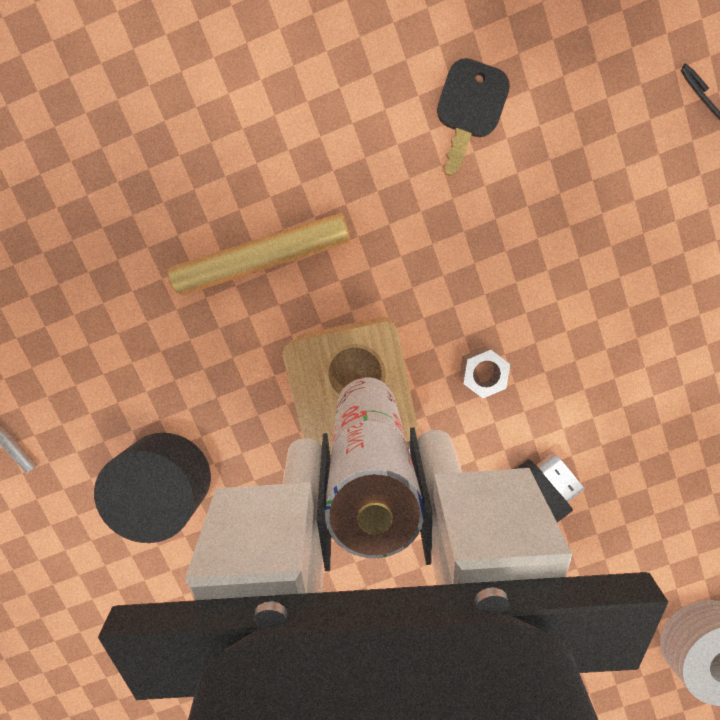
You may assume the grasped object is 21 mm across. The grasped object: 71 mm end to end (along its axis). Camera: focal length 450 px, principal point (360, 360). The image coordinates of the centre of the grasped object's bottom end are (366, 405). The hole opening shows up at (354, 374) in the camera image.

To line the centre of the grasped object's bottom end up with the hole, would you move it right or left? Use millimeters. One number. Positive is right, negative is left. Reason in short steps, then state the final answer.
Tip at (366, 405), hole at (354, 374)
Gap along the axis ≈ 24.6 mm
Pushed straight in, it lands at (365, 388)
Its miss has a component of 10.5 px right
Scale that way ≈ 2.43 px/mm
Offset = 10.5 / 2.43 = 4.3 mm
Answer: -4.3
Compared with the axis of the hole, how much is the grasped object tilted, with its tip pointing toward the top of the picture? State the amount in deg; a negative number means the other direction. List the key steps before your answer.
Tip at (366, 405)
50 mm back along its center line: (371, 470)
If it were straight, that would be at (369, 460)
The difference has a component of 10.7 px toward the bottom of the picture
At about 3.76 px/mm, that's 10.7 / 3.76 = 2.8 mm
Its back end leans asin(2.8 / 50) = 3° that way, so its tip points toward the top of the picture
Answer: 3
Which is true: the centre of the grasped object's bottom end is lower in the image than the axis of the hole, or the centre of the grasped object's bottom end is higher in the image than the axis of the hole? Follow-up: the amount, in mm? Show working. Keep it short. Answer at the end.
Tip at (366, 405), hole at (354, 374)
Gap along the axis ≈ 24.6 mm
Pushed straight in, it lands at (365, 388)
Its miss has a component of 14.1 px toward the bottom of the picture
Scale that way ≈ 2.37 px/mm
Offset = 14.1 / 2.37 = 5.9 mm
Answer: lower, 5.9 mm
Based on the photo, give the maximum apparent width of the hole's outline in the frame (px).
54 px
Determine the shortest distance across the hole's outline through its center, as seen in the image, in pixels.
52 px
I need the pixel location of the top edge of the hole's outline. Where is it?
(354, 348)
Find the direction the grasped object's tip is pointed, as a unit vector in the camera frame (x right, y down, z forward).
[-0.01, -0.23, 0.97]
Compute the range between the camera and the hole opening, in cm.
18.5 cm
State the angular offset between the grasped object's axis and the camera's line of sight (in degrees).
19°
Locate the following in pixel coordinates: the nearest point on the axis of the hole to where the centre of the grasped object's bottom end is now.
(354, 389)
